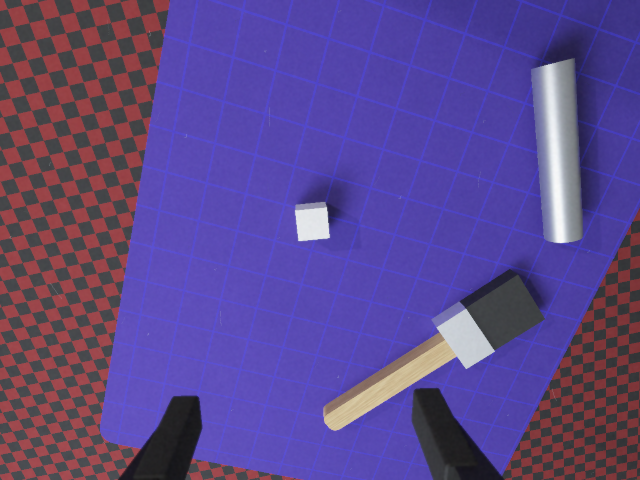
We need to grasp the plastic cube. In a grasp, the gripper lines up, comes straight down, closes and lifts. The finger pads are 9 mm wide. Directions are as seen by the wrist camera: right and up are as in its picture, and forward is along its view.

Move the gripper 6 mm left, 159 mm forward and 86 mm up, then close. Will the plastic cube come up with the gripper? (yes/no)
no

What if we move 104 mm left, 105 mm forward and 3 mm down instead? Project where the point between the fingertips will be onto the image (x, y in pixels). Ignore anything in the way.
[127, 331]

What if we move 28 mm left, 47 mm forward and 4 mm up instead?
[242, 349]

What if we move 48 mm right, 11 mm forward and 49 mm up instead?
[461, 237]

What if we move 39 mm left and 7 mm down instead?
[169, 431]

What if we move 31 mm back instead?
[302, 474]

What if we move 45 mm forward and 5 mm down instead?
[311, 373]

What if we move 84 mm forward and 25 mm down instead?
[313, 385]
